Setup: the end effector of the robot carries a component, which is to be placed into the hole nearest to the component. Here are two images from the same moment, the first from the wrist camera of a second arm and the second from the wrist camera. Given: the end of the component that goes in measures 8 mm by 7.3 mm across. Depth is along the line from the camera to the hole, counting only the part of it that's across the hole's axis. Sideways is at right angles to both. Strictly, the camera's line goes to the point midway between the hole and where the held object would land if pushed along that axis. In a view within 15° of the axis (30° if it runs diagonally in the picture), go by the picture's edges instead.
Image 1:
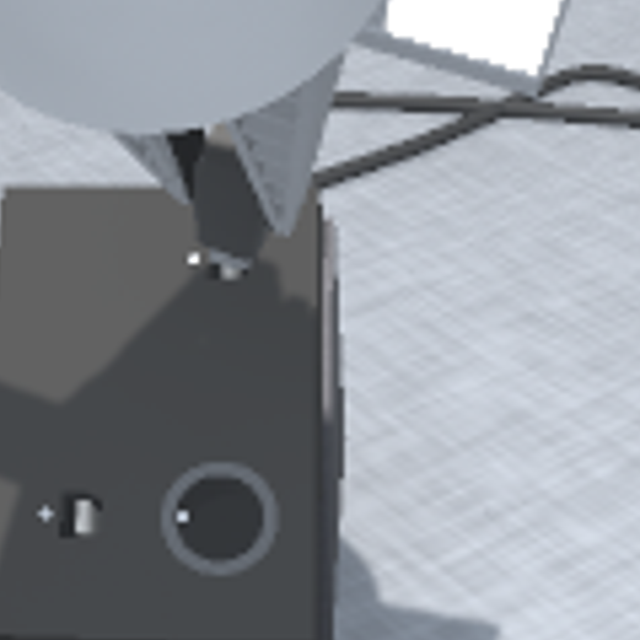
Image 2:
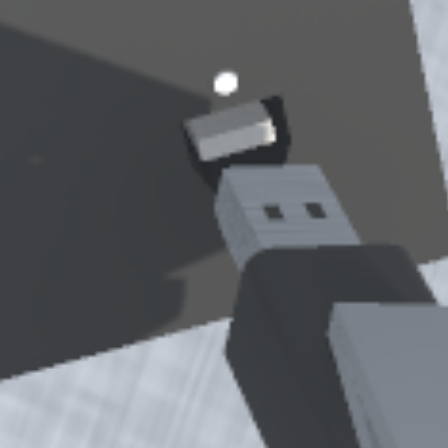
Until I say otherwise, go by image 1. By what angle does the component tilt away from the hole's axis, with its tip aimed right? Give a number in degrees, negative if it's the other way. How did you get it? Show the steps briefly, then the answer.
Tip at [235, 250]
30 mm back along its center line: [237, 180]
If it were straight, that would be at [216, 181]
The difference has a component of 21.1 px right
At about 5.65 px/mm, that's 21.1 / 5.65 = 3.7 mm
Its back end leans asin(3.7 / 30) = 7° that way, so its tip points left
Answer: -7
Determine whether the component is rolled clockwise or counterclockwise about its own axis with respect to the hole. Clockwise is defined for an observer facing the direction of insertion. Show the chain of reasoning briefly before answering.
Across its tip, its midline runs from [217, 243] to [253, 256]
Matched to the hole, that would run from [216, 249] to [254, 251]
So it's rolled about 19° clockwise
Answer: clockwise
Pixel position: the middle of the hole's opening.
[228, 260]
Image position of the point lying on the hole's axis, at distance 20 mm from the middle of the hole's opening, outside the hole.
[215, 216]
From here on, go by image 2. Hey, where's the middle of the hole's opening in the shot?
[239, 146]
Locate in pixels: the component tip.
[261, 198]
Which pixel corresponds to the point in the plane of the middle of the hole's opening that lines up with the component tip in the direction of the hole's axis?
[243, 164]
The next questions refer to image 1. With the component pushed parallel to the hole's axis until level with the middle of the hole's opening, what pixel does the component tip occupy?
[238, 260]
